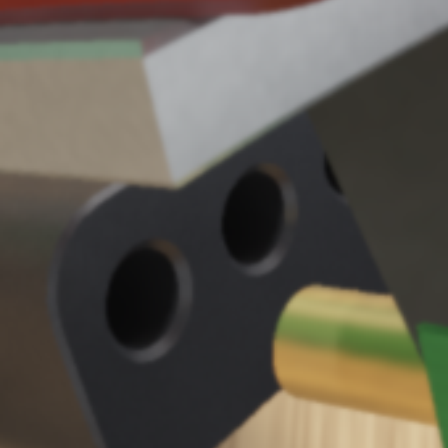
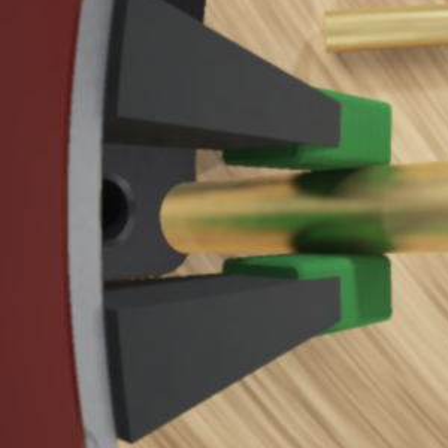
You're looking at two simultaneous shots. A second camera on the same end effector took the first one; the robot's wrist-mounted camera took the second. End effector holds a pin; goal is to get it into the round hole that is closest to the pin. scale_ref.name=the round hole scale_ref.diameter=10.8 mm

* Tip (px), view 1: (310, 342)
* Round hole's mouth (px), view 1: (149, 300)
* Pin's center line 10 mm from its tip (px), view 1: (396, 357)
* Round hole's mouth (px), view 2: (107, 209)
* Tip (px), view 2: (187, 218)
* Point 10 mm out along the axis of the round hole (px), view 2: (137, 209)
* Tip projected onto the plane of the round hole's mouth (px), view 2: (110, 218)
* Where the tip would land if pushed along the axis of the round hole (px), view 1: (141, 311)
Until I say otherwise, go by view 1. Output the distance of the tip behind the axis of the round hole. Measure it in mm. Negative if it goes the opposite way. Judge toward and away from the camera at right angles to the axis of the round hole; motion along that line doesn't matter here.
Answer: -0.9
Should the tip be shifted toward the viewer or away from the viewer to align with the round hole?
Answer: Away
